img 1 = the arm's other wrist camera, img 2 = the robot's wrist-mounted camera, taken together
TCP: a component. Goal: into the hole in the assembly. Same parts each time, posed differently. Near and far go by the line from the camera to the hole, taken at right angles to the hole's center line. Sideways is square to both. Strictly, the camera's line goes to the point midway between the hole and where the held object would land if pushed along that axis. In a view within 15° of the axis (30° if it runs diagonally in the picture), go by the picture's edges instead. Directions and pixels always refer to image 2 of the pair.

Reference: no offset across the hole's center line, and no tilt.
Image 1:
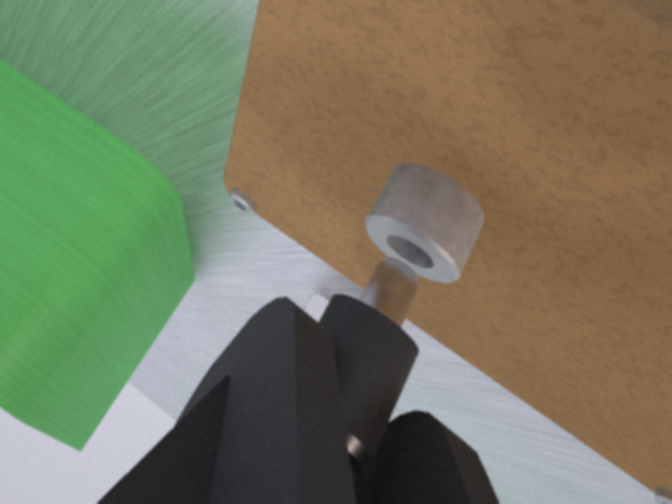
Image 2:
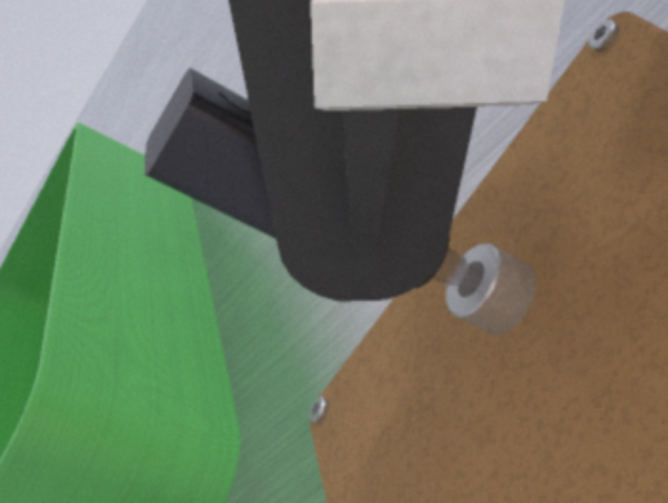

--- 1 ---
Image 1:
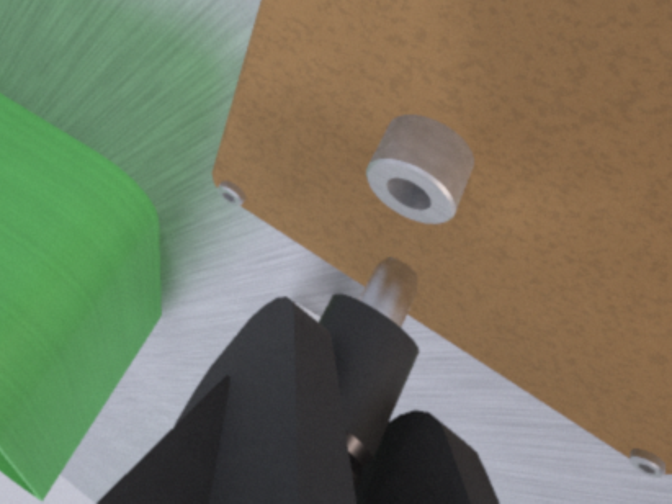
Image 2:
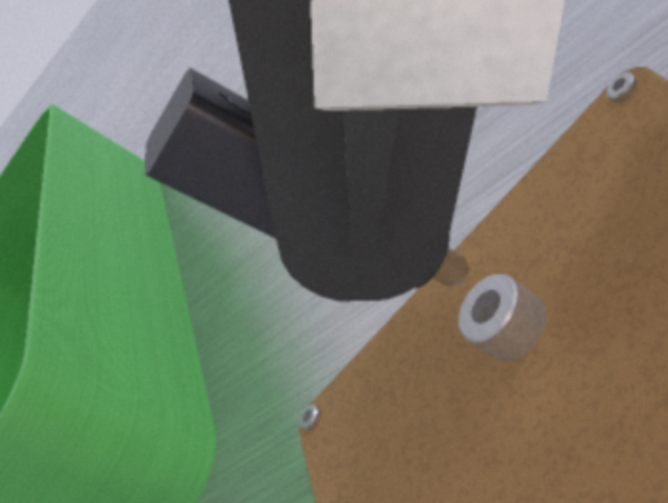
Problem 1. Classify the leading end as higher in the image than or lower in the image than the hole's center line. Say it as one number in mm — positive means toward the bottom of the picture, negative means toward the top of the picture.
-2.1
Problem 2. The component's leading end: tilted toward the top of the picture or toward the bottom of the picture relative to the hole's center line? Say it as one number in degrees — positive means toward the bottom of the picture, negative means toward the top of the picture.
-6
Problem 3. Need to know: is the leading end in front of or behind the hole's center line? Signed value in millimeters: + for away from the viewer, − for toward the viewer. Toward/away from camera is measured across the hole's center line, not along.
-3.1
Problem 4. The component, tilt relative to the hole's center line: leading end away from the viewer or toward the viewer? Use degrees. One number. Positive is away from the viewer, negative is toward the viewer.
-4
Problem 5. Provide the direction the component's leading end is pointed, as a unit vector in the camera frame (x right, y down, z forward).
[0.82, 0.40, 0.41]

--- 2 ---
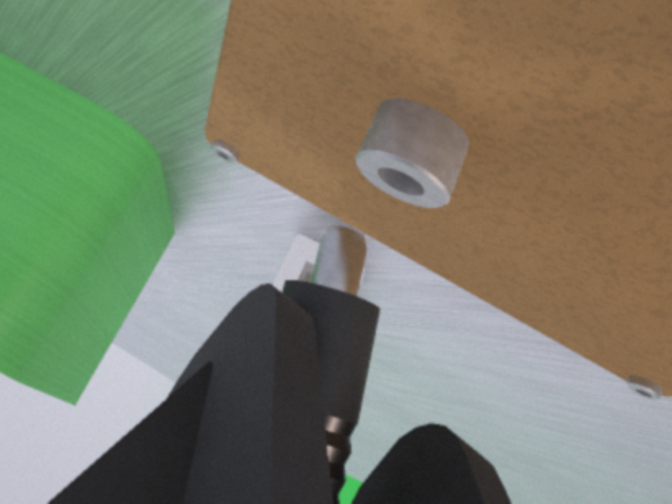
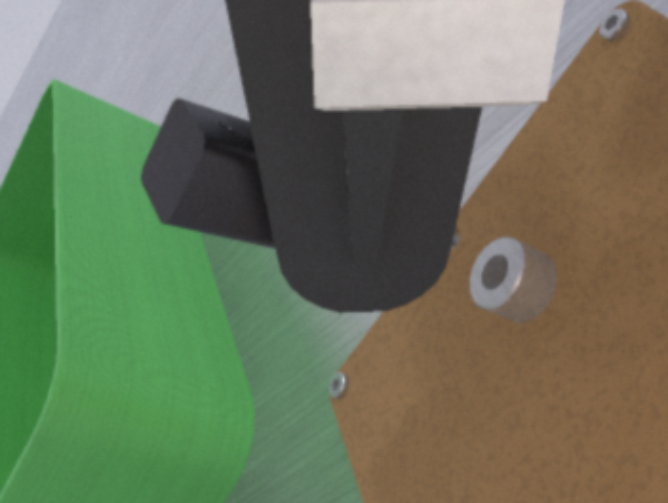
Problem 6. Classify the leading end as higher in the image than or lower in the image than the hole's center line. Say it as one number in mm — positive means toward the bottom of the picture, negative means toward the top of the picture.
-2.2
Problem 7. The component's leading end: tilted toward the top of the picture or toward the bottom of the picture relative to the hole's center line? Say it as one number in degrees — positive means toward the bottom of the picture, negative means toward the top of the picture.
-7
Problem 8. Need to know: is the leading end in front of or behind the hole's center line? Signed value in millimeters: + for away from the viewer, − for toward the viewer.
+3.2
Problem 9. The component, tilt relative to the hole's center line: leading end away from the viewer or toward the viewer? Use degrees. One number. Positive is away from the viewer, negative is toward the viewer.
+9
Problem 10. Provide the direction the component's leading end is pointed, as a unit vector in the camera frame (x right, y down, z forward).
[0.78, 0.18, 0.60]

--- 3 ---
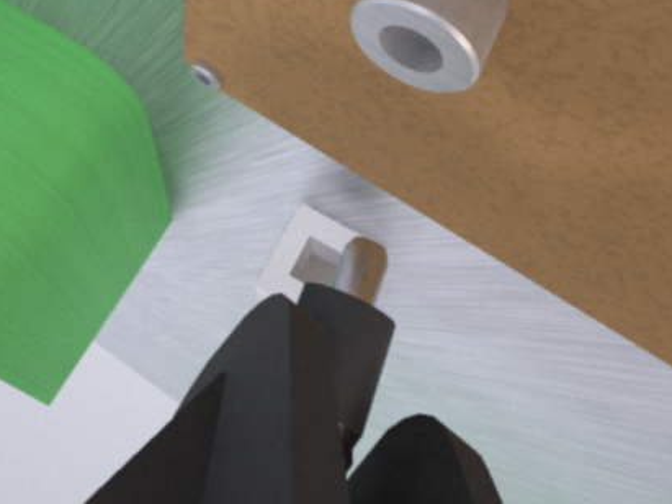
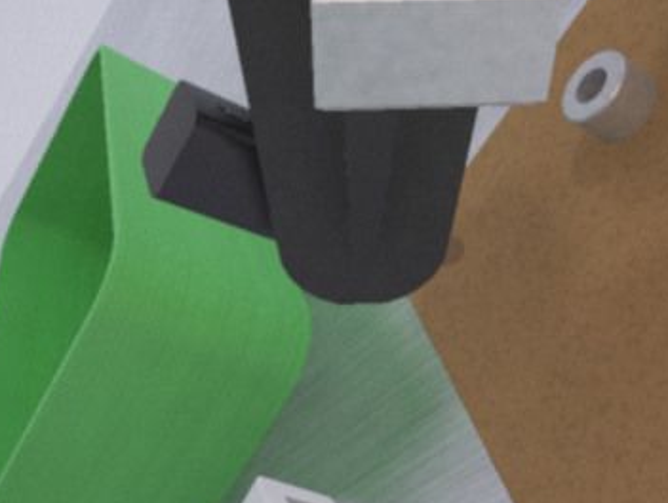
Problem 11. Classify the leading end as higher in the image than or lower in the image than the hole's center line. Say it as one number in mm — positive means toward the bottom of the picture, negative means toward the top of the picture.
+33.2
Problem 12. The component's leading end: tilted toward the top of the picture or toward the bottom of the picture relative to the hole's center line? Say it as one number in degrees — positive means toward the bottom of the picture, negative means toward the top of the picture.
-3
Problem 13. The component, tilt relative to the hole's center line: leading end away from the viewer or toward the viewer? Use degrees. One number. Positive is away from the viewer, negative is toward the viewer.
+6
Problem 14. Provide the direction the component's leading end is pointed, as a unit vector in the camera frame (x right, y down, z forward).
[0.80, 0.29, 0.52]
